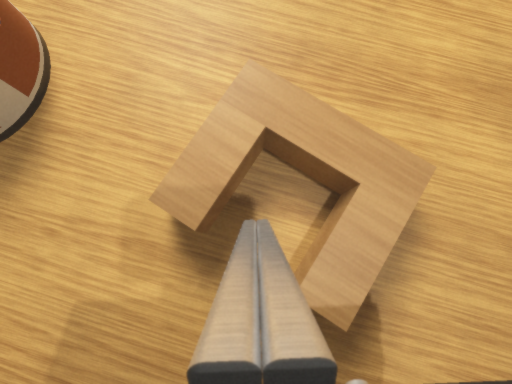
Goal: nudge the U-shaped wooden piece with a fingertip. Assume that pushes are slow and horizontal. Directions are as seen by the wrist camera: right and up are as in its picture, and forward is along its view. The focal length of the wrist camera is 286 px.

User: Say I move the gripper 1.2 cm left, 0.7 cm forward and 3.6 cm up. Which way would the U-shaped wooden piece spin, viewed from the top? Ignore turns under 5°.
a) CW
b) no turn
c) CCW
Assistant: a

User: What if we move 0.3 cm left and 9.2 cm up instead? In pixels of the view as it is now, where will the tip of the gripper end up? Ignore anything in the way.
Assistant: [249, 18]

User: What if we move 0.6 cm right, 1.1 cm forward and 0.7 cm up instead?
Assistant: [268, 217]

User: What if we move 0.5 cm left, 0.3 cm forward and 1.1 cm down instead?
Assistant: [246, 260]

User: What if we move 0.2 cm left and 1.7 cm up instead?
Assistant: [252, 196]
